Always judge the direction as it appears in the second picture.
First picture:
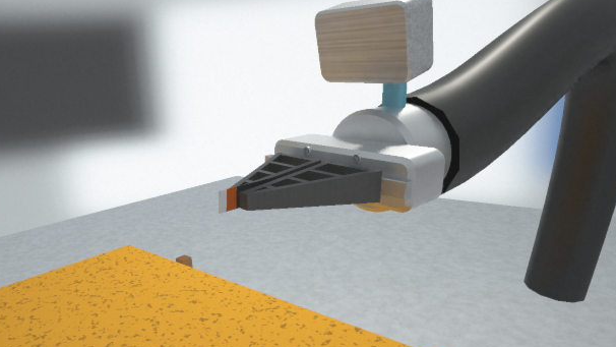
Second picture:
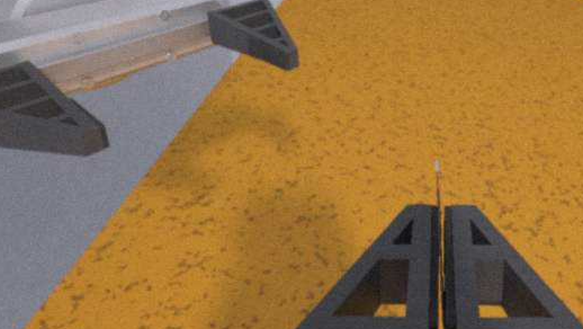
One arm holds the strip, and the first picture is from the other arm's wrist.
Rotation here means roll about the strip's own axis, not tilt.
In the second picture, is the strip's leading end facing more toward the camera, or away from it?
away

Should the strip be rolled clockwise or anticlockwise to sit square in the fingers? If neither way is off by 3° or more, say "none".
clockwise
